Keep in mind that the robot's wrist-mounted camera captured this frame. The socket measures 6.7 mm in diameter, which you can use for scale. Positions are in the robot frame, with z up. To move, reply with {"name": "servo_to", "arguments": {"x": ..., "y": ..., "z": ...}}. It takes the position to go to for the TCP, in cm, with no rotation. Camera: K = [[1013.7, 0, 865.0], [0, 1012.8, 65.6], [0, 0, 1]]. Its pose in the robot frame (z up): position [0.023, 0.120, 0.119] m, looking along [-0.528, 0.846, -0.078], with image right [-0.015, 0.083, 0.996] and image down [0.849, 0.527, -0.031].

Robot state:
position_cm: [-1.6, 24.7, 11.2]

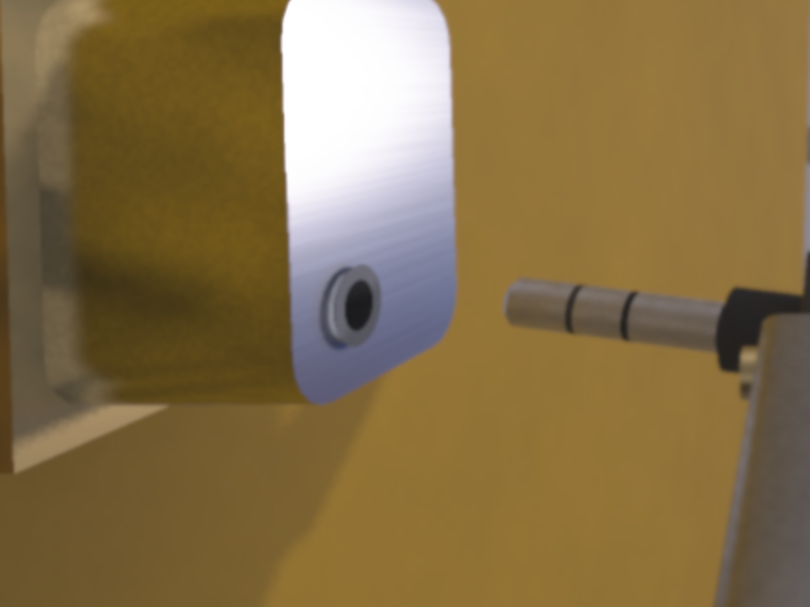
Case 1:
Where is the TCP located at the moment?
[-1.6, 24.7, 11.2]
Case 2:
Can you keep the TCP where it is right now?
{"name": "servo_to", "arguments": {"x": -1.6, "y": 24.7, "z": 11.2}}
